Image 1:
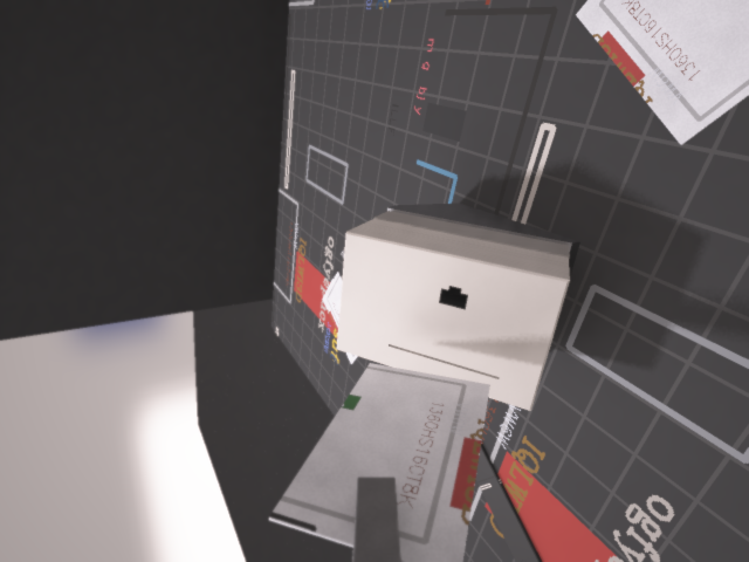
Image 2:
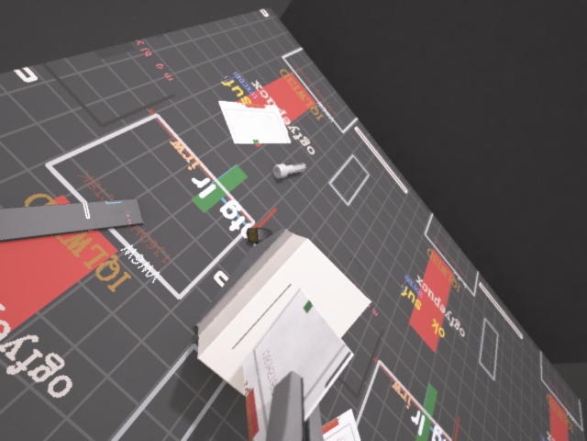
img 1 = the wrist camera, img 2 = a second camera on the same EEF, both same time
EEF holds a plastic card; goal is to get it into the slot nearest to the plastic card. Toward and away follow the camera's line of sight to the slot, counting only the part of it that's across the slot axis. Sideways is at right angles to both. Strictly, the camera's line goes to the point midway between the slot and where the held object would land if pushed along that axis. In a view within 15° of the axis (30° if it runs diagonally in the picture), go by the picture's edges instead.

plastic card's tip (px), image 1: [427, 374]
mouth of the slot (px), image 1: [441, 361]
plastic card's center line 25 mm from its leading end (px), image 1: [413, 408]
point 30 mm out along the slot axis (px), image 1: [423, 394]
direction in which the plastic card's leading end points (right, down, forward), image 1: [0.33, -0.34, 0.88]
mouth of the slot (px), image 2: [262, 316]
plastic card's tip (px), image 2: [271, 324]
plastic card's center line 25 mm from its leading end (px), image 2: [277, 342]
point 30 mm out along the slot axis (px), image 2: [270, 333]
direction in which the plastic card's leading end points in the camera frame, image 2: [-0.19, -0.07, 0.98]
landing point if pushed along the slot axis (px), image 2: [266, 315]
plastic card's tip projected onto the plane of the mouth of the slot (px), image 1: [437, 356]

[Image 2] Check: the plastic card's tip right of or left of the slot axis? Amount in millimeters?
2.9 mm right

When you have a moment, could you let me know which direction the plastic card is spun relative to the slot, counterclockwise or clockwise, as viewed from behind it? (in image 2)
Counterclockwise

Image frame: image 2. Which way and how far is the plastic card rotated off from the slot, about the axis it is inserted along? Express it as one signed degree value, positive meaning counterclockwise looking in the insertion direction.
+6.3°

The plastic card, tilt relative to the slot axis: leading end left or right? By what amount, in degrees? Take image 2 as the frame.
3.9° right

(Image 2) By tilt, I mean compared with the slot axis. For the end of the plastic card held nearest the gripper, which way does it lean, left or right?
left
